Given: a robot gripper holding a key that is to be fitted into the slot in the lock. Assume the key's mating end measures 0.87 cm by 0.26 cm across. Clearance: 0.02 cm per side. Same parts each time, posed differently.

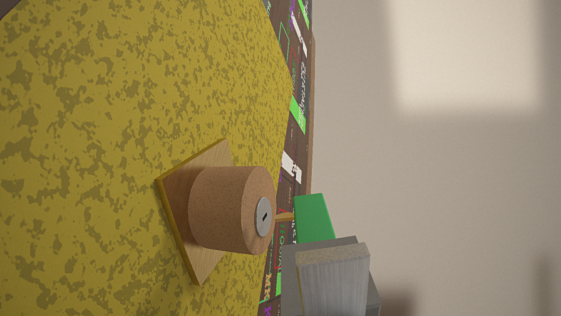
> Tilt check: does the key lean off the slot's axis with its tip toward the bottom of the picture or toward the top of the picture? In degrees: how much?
Down, 7 deg
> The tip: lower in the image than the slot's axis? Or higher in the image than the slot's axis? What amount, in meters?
0.0000 m
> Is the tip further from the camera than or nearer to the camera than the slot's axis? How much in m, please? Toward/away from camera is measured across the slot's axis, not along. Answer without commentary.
0.0000 m
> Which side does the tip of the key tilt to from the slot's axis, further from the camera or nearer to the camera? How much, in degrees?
Further, 19 deg
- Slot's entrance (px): [264, 217]
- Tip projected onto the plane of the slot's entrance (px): [264, 217]

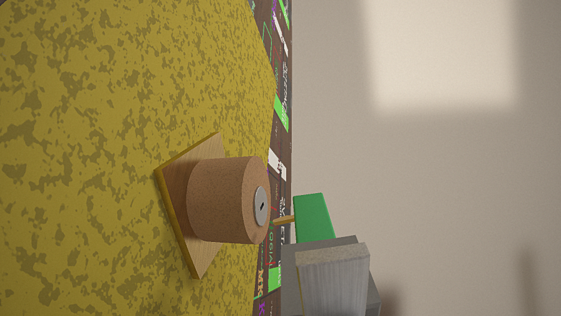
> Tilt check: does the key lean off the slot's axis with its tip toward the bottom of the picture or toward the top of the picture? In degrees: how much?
Down, 10 deg
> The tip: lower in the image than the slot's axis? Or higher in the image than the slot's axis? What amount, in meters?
Lower, 0.0115 m
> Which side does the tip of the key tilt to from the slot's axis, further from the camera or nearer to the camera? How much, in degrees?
Further, 17 deg
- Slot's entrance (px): [261, 206]
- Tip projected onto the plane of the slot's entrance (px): [260, 221]

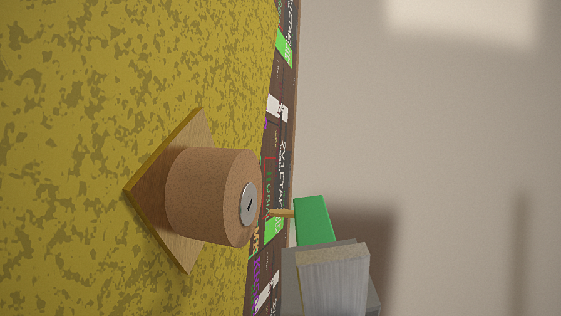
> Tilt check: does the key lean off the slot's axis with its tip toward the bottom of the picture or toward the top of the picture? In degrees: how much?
Down, 3 deg
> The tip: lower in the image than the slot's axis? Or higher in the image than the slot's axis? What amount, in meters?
Lower, 0.0034 m
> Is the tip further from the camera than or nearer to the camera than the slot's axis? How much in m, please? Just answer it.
Further, 0.0116 m
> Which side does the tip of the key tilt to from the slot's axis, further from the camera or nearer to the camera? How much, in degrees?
Further, 6 deg
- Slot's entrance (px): [249, 204]
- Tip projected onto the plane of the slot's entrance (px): [255, 210]

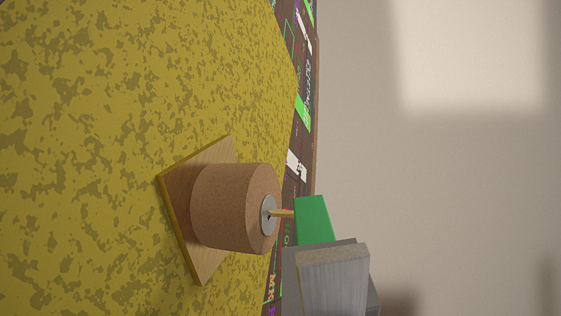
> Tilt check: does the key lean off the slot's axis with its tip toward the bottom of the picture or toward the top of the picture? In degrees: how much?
0 deg
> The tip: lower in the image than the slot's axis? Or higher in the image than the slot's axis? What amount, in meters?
Higher, 0.0022 m
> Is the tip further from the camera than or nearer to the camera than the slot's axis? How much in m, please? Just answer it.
Nearer, 0.0031 m
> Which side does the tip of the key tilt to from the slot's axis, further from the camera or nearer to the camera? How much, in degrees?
0 deg
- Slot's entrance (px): [269, 215]
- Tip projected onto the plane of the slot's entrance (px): [268, 212]

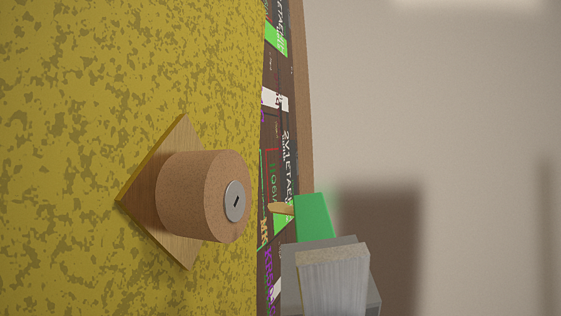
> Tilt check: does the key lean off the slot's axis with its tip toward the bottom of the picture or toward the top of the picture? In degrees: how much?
Up, 6 deg
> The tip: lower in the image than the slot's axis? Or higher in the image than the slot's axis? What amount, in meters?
Lower, 0.0020 m
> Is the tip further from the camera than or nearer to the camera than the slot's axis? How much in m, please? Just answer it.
Further, 0.0052 m
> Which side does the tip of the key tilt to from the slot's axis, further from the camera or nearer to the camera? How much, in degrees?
Nearer, 4 deg
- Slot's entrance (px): [236, 201]
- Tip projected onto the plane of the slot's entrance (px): [239, 204]

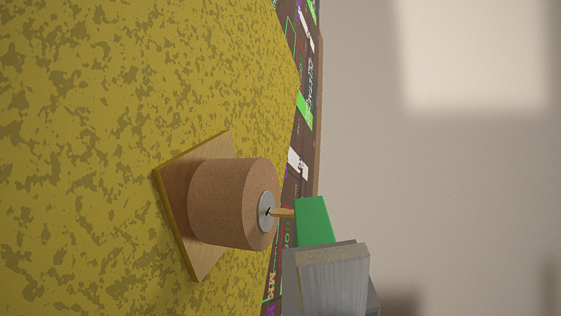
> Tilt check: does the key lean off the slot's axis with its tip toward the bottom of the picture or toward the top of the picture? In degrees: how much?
0 deg
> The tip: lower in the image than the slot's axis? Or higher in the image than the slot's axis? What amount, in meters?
0.0000 m
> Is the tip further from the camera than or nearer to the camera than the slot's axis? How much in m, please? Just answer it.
0.0000 m
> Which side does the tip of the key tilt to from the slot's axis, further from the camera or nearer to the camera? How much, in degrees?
0 deg
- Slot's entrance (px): [267, 211]
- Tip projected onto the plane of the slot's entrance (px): [267, 211]

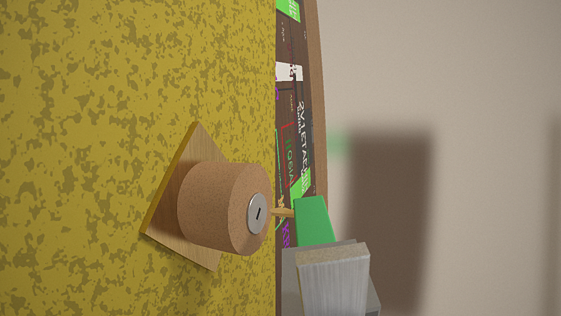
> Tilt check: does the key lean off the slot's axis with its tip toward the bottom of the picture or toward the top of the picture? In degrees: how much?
Down, 2 deg
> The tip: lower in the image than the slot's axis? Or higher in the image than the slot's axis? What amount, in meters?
Higher, 0.0031 m
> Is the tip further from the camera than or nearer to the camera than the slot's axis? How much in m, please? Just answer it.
Further, 0.0017 m
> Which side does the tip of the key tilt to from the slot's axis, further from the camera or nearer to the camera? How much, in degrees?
Further, 2 deg
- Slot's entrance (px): [258, 213]
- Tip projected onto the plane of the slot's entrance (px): [259, 209]

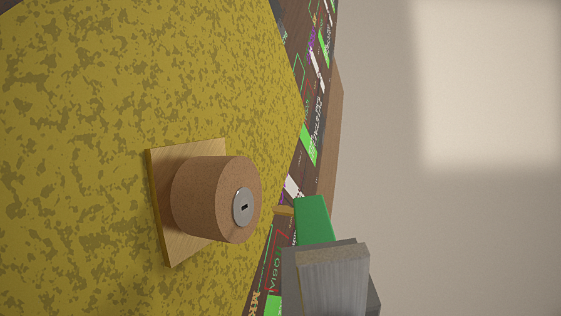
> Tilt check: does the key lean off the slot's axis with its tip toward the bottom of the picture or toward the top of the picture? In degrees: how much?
Up, 3 deg
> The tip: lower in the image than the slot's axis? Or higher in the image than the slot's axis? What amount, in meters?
Higher, 0.0010 m
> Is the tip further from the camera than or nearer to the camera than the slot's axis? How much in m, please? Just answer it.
Further, 0.0038 m
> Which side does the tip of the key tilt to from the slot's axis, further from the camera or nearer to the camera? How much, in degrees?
Further, 8 deg
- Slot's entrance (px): [244, 207]
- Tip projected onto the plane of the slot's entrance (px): [247, 206]
